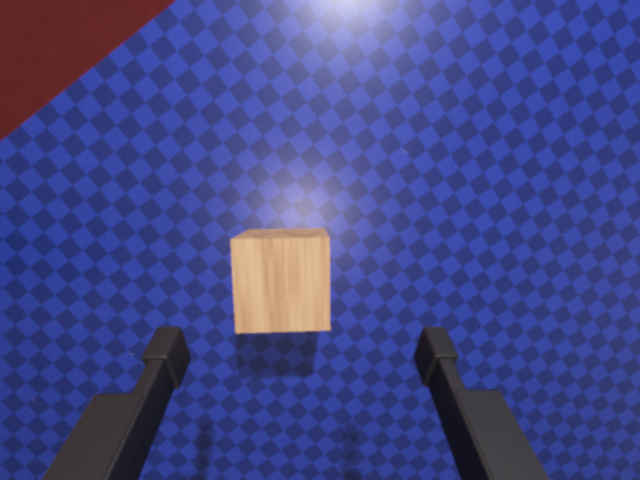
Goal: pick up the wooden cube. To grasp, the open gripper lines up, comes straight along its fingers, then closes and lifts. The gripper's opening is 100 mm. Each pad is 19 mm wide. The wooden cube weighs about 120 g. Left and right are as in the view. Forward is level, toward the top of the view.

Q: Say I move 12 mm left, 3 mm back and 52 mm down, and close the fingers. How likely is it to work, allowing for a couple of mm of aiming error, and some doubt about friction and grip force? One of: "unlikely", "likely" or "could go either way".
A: likely
